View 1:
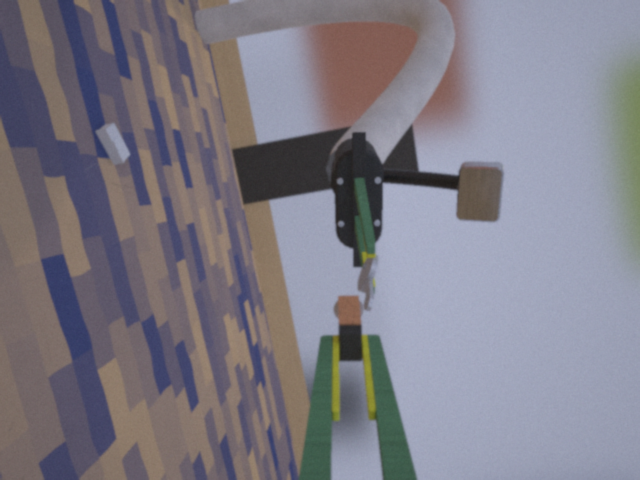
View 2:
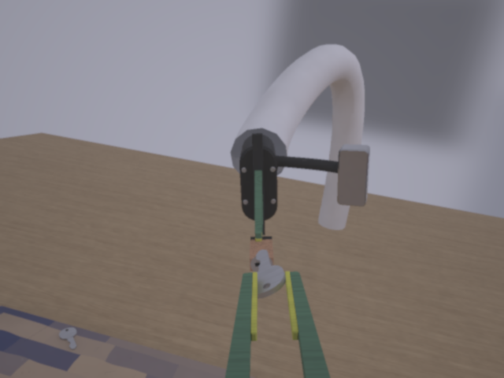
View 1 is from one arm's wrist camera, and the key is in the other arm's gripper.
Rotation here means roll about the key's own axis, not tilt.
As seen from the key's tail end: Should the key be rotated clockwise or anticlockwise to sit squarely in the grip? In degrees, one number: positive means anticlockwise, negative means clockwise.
-23
